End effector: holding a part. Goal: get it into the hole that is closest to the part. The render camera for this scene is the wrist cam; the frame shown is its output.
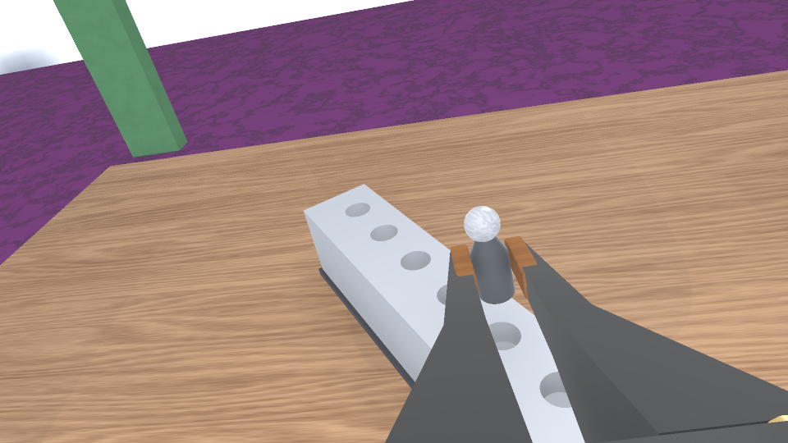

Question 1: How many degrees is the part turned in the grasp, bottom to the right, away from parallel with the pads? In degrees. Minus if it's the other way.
5
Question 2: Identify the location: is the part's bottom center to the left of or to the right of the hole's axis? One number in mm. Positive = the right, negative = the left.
-0.2
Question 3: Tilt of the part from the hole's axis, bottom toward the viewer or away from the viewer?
Away
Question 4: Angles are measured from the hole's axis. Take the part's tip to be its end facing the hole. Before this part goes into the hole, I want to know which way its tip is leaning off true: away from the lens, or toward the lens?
Away from the lens
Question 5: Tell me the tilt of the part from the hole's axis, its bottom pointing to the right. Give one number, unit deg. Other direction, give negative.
5
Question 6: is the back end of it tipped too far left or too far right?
left
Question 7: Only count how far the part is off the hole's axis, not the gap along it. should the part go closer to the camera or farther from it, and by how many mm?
closer to the camera, 8.3 mm
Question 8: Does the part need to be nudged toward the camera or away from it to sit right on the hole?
Toward it
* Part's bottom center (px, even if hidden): [496, 291]
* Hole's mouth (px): [501, 335]
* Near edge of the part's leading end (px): [497, 303]
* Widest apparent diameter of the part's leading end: 34 px
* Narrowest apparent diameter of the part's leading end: 23 px
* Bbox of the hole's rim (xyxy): [482, 321, 521, 350]
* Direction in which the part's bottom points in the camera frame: [0.26, 0.78, 0.56]
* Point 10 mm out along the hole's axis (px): [499, 314]
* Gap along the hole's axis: 12.1 mm
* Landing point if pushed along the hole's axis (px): [499, 317]
